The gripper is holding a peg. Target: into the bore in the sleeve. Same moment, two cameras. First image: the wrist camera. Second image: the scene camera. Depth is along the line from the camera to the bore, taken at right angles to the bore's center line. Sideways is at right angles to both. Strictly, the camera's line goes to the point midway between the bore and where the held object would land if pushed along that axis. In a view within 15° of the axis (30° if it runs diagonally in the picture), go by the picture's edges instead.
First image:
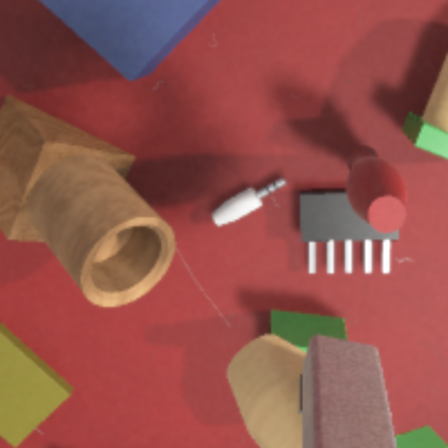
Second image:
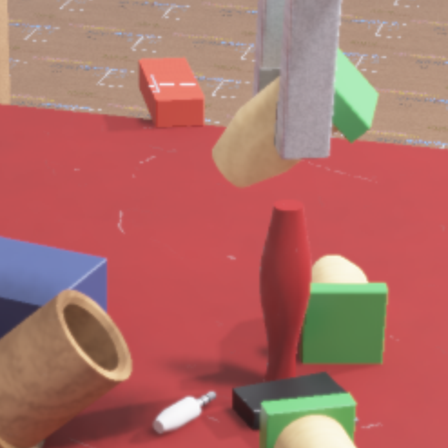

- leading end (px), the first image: (253,358)
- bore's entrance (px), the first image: (129,263)
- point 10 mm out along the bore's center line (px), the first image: (143,279)
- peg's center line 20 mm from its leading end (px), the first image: (297,409)
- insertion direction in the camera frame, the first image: [-0.62, -0.63, 0.46]
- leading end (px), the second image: (228,167)
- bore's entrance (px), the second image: (94,334)
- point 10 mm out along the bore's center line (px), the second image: (114,319)
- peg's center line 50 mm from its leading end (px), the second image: (334,82)
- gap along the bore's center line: 0.075 m
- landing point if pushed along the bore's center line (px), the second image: (78,284)
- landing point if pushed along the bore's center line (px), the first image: (119,214)

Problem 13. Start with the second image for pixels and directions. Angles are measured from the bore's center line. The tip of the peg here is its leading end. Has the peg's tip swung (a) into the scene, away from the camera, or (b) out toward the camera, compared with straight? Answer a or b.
a

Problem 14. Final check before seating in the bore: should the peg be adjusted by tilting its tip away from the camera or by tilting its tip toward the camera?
It should be adjusted by tilting its tip 2.1° toward the camera.

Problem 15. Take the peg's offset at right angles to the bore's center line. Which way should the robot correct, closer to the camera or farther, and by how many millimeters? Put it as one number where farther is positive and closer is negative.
-16 mm

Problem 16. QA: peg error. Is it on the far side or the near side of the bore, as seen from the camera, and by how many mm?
Far side, 16 mm

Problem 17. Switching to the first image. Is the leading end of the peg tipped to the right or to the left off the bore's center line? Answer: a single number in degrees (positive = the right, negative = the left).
2.2
